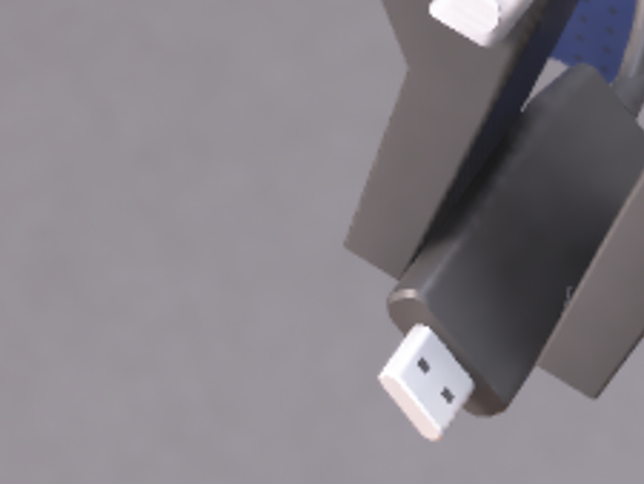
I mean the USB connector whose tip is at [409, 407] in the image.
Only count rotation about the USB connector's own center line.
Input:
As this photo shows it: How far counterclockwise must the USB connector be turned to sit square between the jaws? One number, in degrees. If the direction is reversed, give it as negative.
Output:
30.2
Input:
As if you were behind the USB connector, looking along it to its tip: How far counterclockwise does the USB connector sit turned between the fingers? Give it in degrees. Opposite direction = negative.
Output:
30.2
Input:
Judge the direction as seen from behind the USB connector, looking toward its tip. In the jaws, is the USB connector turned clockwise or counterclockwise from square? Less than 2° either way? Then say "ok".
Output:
counterclockwise
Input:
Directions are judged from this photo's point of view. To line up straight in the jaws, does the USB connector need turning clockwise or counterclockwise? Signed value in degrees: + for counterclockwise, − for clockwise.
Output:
30.2
